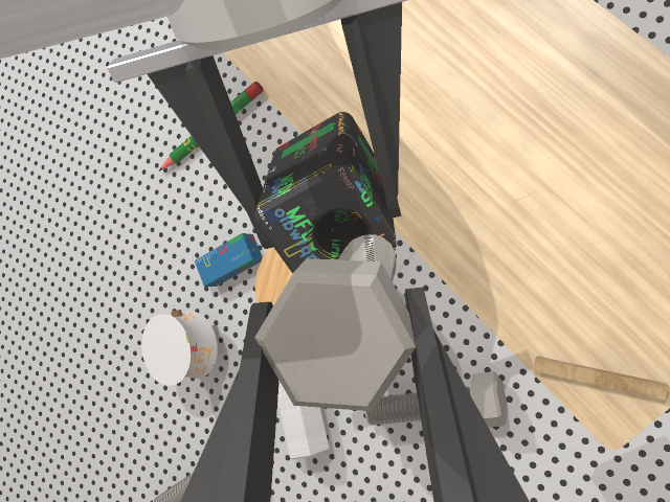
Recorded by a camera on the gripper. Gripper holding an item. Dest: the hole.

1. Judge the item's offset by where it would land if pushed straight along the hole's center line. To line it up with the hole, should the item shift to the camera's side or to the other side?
the camera's side

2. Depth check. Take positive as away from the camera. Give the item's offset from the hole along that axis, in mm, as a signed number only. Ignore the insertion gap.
+7

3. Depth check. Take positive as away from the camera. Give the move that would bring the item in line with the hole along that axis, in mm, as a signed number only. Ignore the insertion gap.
-7

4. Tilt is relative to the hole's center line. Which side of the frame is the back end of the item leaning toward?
Left

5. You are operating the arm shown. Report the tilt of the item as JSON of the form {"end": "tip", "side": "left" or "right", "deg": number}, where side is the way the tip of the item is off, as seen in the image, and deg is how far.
{"end": "tip", "side": "right", "deg": 6}

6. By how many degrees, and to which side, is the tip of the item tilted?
6° to the right

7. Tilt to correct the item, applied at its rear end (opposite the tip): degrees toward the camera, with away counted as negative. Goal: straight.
-19°

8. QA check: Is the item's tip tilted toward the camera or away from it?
The tip is tilted 19° away from the camera.

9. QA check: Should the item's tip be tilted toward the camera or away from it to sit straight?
The tip should be tilted 19° toward the camera.

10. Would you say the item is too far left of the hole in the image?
No

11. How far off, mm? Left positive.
-11 mm
